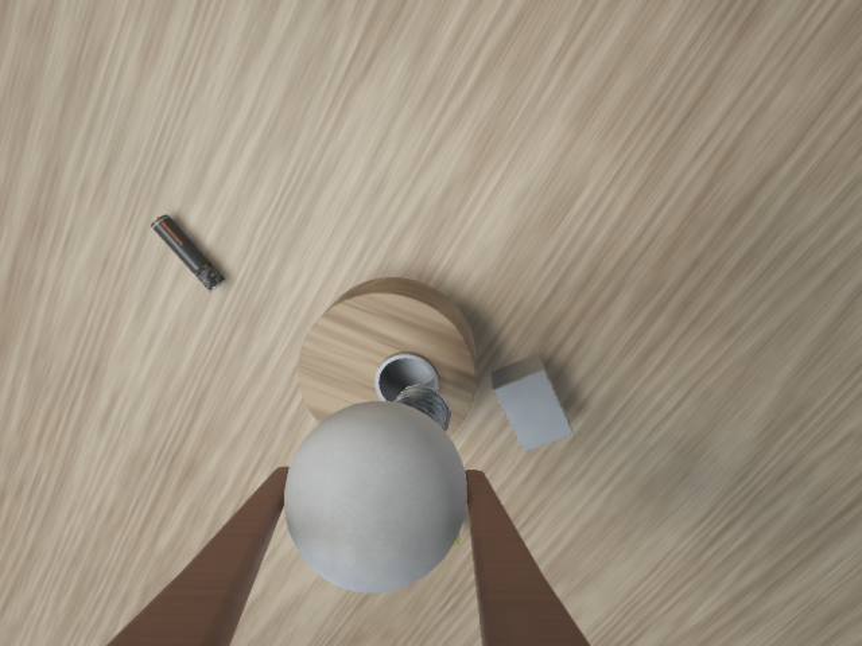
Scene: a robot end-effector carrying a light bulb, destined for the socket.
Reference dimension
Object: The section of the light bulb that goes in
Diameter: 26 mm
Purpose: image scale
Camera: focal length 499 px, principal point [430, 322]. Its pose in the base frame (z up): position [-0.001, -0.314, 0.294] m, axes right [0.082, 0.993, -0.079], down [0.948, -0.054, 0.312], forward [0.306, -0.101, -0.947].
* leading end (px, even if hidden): [423, 410]
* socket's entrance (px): [406, 384]
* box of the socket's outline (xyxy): [378, 358, 434, 409]
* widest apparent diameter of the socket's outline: 56 px
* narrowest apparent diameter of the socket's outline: 51 px
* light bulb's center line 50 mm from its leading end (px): [386, 474]
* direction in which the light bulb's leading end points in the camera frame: [0.23, -0.27, 0.93]
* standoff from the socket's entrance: 27.6 mm
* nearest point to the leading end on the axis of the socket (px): [398, 411]
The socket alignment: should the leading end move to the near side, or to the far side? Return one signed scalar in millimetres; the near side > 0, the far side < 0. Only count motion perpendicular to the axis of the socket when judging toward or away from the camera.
-3.2
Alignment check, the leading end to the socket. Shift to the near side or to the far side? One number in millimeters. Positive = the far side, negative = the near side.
3.2
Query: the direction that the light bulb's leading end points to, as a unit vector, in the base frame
[0.05, 0.15, -0.99]
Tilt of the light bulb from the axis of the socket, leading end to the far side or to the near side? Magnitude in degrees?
0 degrees
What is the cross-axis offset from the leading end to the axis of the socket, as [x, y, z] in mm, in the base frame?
[-0.1, -10.8, 0.0]
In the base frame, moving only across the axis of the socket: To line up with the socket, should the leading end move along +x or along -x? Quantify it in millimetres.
-x, 0.1 mm
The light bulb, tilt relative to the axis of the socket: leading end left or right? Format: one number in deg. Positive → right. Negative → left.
9
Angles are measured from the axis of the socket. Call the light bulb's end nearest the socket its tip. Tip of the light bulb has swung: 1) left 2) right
2
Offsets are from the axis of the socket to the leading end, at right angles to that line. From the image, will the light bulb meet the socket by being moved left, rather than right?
Yes
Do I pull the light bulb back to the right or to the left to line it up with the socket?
left
